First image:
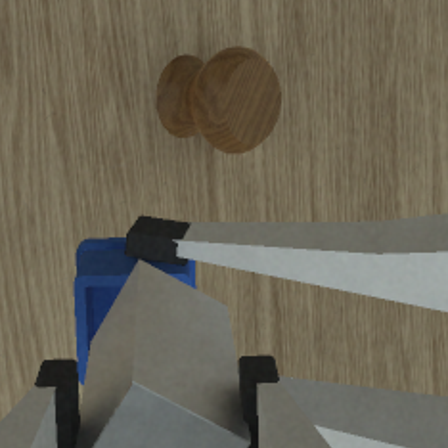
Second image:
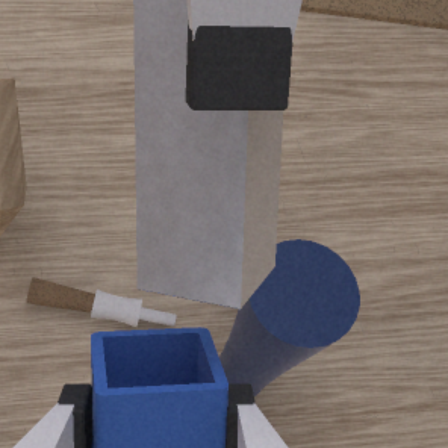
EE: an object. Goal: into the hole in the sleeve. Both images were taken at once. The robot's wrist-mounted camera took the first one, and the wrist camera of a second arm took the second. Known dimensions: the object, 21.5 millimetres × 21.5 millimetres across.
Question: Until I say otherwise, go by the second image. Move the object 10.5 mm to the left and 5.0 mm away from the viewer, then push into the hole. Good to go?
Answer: Not yet. Twist the object 31° anticlockwise, as seen from its tail end. Then make that move, and slide it straight in.

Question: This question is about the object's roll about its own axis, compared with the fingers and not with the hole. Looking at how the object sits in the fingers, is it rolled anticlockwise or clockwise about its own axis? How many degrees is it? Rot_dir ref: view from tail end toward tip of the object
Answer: Clockwise, 31°

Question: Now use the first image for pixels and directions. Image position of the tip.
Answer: (158, 323)

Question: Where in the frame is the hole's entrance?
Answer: (133, 330)

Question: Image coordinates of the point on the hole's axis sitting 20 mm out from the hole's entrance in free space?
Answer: (130, 363)

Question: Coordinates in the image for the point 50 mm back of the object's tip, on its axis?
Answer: (158, 434)

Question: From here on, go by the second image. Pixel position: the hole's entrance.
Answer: (156, 358)

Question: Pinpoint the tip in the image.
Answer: (208, 278)

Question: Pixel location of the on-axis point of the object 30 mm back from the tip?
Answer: (211, 134)

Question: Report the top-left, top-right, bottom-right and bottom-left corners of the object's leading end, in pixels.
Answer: (137, 289), (180, 250), (275, 267), (240, 310)

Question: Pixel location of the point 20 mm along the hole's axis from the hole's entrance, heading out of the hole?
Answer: (157, 274)

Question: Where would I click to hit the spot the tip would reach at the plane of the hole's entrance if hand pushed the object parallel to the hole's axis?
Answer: (204, 371)

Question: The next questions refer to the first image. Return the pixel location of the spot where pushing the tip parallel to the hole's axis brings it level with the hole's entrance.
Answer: (159, 290)
